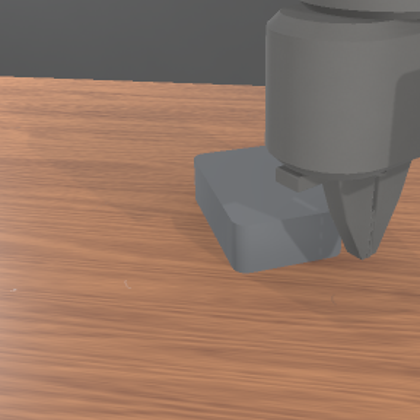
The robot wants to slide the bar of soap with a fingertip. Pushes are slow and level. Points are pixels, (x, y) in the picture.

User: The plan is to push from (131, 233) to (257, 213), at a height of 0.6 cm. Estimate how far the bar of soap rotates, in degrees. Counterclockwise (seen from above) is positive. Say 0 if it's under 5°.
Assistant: 0

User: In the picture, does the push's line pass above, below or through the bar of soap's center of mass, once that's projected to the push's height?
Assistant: Through it

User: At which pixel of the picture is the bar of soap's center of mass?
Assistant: (262, 200)

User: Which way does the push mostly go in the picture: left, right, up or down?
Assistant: right
